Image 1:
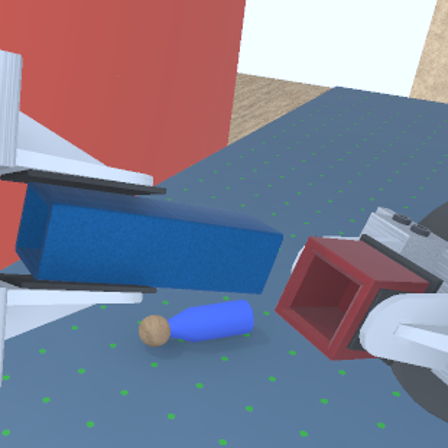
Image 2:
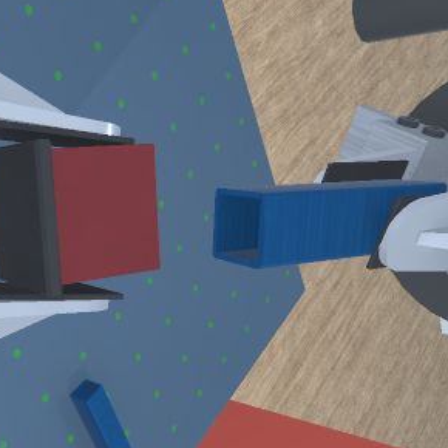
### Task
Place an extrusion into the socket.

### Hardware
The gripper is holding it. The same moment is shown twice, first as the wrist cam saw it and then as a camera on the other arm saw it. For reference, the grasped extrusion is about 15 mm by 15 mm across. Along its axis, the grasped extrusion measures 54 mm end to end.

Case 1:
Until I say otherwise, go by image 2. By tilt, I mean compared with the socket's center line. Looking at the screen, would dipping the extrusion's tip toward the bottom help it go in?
Yes
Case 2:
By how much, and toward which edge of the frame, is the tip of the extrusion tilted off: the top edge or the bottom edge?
2° toward the top edge
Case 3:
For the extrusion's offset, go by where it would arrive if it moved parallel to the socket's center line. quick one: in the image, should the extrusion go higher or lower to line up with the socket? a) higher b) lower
a
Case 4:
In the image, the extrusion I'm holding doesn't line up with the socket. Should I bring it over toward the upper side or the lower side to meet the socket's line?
upper
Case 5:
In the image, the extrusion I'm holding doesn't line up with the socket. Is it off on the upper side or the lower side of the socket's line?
lower
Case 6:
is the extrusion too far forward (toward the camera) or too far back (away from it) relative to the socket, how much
too far forward, 7.3 mm
